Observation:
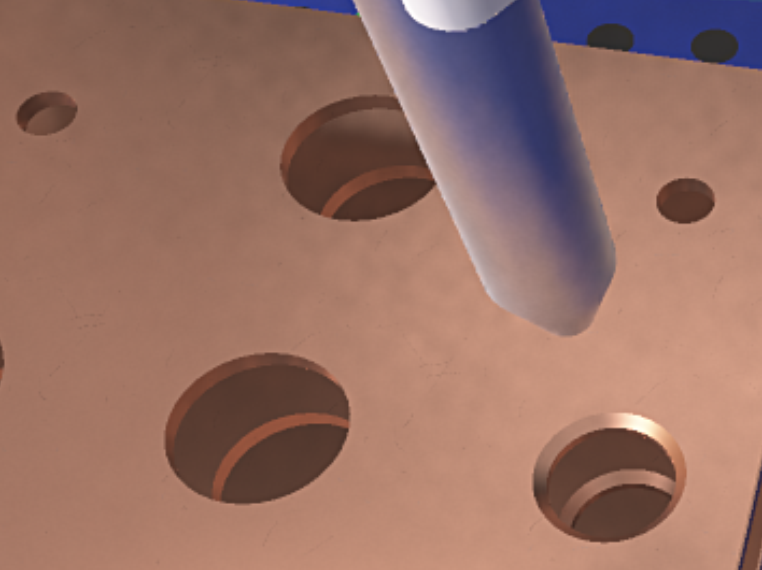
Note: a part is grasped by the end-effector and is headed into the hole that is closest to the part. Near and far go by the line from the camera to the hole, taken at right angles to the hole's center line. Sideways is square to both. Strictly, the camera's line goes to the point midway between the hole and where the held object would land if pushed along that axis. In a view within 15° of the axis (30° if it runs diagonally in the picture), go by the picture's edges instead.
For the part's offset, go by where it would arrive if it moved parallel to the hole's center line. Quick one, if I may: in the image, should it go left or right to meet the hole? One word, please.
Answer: left
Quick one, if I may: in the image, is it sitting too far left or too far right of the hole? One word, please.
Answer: right
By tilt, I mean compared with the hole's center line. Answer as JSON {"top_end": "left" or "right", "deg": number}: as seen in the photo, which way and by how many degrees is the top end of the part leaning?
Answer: {"top_end": "left", "deg": 2}
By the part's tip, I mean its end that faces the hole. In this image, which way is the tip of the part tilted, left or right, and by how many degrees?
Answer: Right, 2 degrees
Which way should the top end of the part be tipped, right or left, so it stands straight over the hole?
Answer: It should be tipped right.
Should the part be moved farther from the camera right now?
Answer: No
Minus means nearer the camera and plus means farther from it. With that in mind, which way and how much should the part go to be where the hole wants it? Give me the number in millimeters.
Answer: -5 mm
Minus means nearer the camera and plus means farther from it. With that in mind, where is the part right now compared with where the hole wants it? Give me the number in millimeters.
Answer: +5 mm
